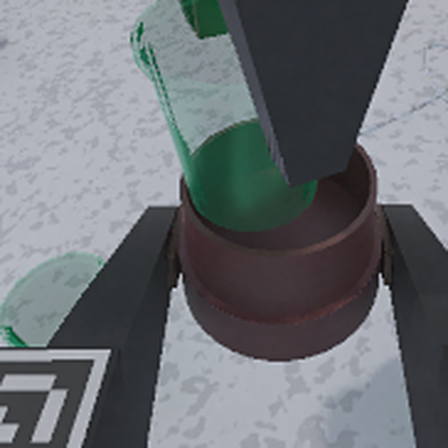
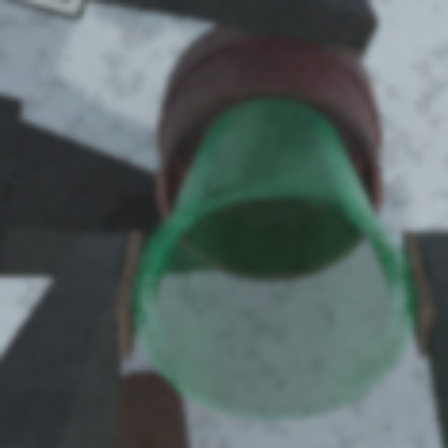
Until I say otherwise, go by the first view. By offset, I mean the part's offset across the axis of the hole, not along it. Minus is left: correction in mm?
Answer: 4.6 mm

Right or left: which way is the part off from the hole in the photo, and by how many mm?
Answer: Left, 4.6 mm

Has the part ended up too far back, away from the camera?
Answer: No

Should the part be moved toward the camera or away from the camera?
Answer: away from the camera
